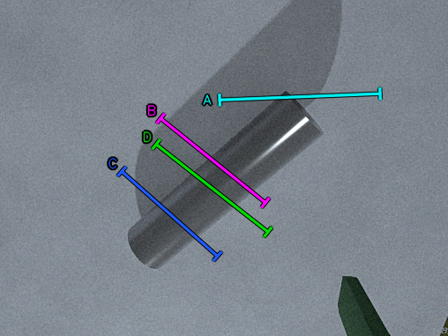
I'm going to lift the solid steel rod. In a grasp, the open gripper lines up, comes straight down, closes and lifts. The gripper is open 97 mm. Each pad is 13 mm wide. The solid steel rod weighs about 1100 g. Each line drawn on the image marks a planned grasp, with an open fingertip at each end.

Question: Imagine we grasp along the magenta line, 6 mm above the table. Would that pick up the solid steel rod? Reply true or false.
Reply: true
